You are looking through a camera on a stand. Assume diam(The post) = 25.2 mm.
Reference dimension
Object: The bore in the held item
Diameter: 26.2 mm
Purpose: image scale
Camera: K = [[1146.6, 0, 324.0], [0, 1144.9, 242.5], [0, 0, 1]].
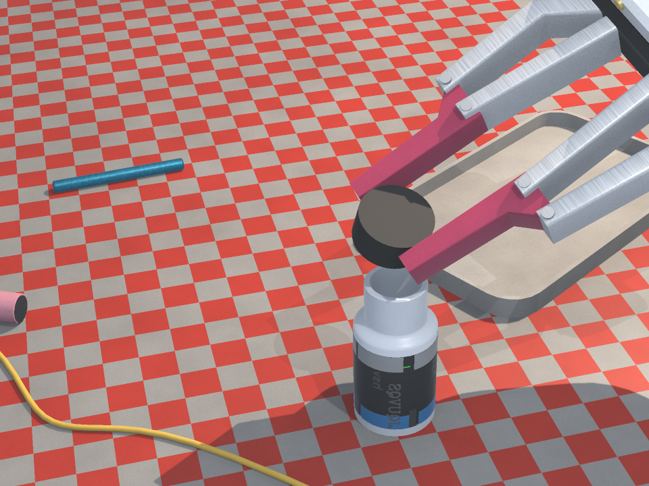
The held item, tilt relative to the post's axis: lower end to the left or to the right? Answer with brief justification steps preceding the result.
Lower end at [389, 237]
10 mm back along its center line: [394, 222]
If it were straight, that would be at [389, 216]
The difference has a component of 5.3 px to the right
At about 2.64 px/mm, that's 5.3 / 2.64 = 2.0 mm
Its upper end leans asin(2.0 / 10) = 12° that way, so its lower end points to the left
Answer: Left

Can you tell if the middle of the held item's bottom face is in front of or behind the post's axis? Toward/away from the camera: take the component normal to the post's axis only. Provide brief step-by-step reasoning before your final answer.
Lower end at [389, 237], post at [396, 281]
Gap along the axis ≈ 17.3 mm
Pushed straight on, it lands at [388, 273]
Its miss has a component of 7.7 px away from the viewer
Scale that way ≈ 1.53 px/mm
Offset = 7.7 / 1.53 = 5.0 mm
Answer: Behind

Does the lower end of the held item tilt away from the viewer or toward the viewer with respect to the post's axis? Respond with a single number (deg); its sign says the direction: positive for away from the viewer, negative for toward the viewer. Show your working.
Lower end at [389, 237]
10 mm back along its center line: [394, 222]
If it were straight, that would be at [389, 216]
The difference has a component of 4.6 px toward the viewer
At about 1.47 px/mm, that's 4.6 / 1.47 = 3.1 mm
Its upper end leans asin(3.1 / 10) = 18° that way, so its lower end points away from the viewer
Answer: +18

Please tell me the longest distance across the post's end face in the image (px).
62

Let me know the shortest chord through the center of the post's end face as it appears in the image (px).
37

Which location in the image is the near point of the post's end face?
[395, 300]

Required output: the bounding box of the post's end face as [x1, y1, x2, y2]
[365, 263, 426, 300]

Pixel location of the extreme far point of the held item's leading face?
[392, 208]

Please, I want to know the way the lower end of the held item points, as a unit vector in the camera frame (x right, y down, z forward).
[-0.16, 0.58, 0.80]

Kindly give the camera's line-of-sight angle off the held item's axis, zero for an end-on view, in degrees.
38
